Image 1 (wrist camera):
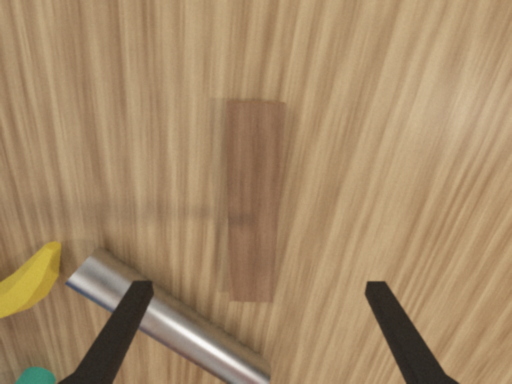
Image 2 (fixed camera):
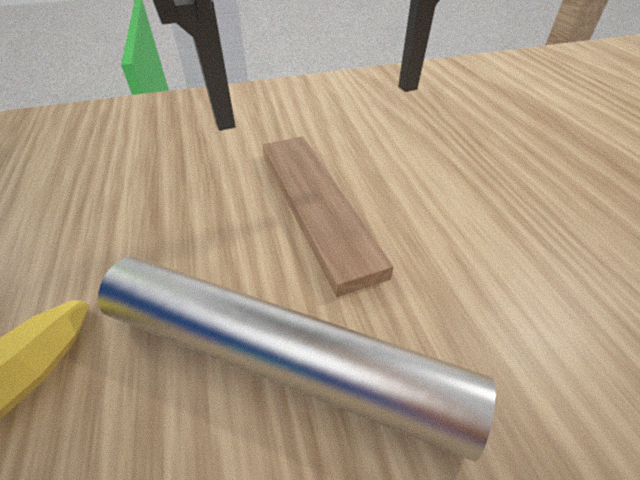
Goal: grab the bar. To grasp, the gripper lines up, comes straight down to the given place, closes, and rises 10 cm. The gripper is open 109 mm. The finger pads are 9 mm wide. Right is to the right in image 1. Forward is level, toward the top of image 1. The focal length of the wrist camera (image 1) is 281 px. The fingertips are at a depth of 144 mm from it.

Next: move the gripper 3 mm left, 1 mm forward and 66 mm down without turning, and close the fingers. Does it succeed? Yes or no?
No

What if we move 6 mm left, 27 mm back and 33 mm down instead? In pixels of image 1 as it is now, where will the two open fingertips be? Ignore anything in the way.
(167, 283) and (332, 283)

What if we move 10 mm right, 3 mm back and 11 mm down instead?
(179, 277) and (376, 278)

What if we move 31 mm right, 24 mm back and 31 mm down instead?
(222, 283) and (390, 283)
